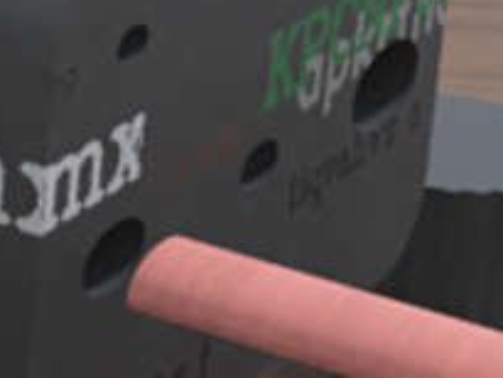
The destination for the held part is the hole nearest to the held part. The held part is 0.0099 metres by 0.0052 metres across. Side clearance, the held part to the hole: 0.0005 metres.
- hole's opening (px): (113, 256)
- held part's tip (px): (157, 272)
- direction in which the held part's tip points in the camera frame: [-0.87, -0.20, 0.46]
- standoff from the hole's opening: 6 mm
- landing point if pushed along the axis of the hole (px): (93, 253)
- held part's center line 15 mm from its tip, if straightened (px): (319, 322)
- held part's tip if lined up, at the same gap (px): (177, 275)
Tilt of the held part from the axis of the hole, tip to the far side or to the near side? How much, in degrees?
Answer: 0°
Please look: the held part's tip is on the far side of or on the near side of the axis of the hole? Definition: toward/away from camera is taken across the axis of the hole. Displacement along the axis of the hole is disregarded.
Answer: near side
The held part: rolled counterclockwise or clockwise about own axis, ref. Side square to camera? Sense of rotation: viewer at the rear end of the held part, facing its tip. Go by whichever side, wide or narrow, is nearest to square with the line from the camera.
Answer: counterclockwise
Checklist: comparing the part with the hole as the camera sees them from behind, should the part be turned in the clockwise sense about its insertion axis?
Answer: Yes
